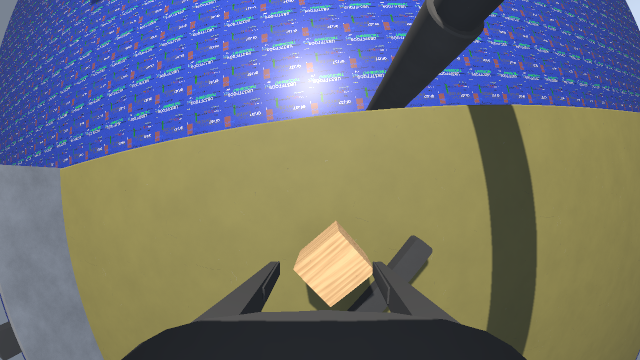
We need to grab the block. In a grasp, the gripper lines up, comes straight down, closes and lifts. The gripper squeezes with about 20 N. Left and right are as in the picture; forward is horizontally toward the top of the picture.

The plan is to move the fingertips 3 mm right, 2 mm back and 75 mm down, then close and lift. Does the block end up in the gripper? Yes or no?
No

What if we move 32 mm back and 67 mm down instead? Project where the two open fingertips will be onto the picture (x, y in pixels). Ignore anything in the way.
(293, 277) and (358, 277)

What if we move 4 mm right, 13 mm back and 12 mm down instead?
(289, 280) and (374, 280)

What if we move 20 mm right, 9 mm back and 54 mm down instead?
(315, 257) and (384, 256)

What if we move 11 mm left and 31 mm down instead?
(272, 254) and (350, 255)
